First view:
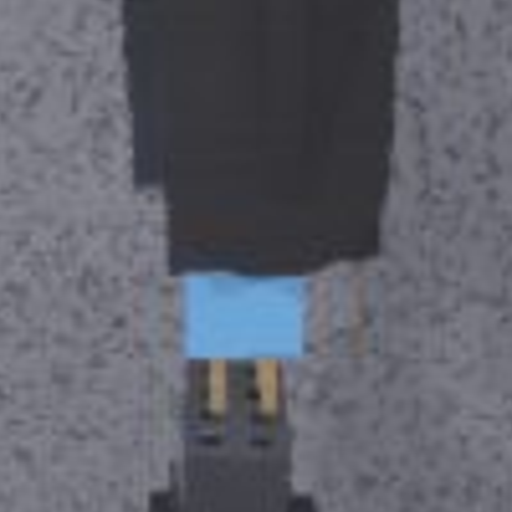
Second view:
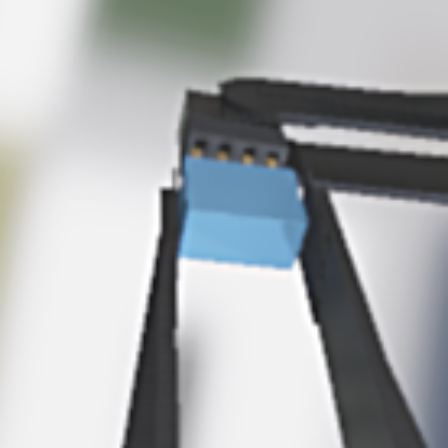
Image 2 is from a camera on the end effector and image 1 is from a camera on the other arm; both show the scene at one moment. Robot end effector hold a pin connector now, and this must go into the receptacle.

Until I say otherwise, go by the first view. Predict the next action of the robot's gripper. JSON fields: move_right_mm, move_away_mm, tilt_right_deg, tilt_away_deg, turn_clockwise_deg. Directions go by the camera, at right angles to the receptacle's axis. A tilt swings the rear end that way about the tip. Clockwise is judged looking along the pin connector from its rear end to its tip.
{"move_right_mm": -0.2, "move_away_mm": -0.9, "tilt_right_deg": 3, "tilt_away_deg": 1, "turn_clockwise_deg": 1}

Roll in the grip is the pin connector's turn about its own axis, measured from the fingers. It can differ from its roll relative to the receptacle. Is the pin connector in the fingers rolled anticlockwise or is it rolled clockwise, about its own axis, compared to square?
Clockwise
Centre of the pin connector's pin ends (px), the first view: (240, 372)
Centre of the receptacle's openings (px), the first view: (236, 402)
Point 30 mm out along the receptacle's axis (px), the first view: (252, 134)
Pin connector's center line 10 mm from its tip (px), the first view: (240, 287)
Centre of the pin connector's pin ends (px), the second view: (231, 168)
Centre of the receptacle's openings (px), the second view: (233, 162)
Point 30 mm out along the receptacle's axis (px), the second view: (246, 240)
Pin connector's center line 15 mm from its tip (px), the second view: (237, 209)
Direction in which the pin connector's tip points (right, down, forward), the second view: [-0.01, -0.48, 0.88]
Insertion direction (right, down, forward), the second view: [-0.01, -0.43, 0.90]
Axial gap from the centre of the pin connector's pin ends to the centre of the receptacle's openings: 0.33 cm
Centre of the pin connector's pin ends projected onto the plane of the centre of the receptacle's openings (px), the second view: (230, 160)
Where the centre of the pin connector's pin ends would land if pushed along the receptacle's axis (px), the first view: (238, 399)
